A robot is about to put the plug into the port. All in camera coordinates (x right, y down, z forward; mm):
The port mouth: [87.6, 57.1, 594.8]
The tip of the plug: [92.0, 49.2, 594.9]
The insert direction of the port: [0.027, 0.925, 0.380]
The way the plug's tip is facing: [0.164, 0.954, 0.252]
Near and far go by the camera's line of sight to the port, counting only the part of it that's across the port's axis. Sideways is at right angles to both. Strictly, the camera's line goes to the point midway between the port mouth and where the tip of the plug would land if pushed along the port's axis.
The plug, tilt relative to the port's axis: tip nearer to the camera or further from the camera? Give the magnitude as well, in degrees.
Nearer, 6 degrees

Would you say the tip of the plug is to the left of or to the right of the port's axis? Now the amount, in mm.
Right, 4.1 mm

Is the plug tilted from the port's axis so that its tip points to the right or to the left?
Right

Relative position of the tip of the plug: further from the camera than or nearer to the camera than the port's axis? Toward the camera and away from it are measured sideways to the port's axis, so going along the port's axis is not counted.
Further
